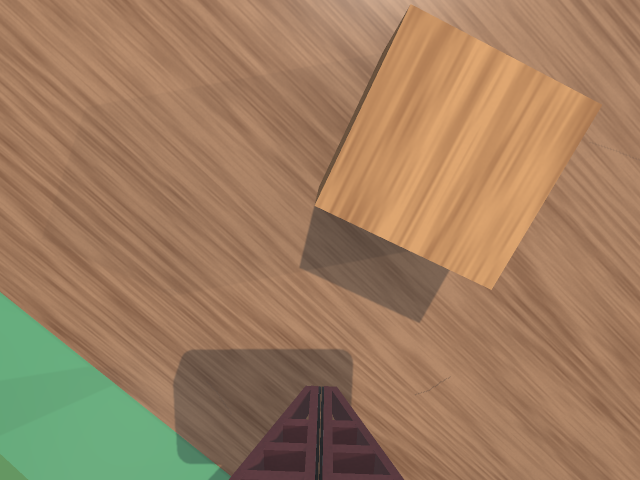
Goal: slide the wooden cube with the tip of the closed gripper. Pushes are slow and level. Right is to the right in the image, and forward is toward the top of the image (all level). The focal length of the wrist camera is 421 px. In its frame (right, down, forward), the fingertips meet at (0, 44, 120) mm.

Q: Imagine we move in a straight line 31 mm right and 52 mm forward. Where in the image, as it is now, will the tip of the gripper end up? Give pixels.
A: (440, 216)

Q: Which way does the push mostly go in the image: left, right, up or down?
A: up

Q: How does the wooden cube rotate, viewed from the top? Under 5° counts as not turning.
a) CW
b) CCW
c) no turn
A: b

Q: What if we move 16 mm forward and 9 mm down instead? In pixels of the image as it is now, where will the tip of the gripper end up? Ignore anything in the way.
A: (321, 331)

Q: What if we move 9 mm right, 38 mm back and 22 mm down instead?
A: (348, 456)

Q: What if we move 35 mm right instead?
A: (444, 397)

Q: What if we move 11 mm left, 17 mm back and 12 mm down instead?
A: (287, 423)

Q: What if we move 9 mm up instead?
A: (320, 415)
